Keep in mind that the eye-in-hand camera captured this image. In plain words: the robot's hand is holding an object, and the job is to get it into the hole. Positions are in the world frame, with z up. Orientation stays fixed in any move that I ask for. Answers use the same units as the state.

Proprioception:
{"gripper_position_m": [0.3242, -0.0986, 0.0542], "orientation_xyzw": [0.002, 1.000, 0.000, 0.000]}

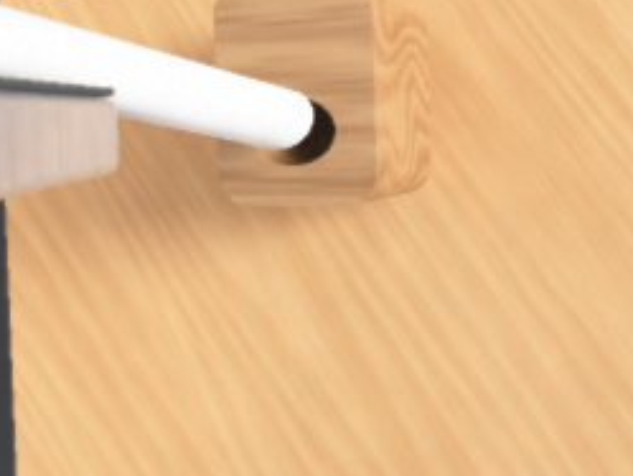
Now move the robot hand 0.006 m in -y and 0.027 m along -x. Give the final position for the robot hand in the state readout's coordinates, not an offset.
[0.2972, -0.1046, 0.0542]
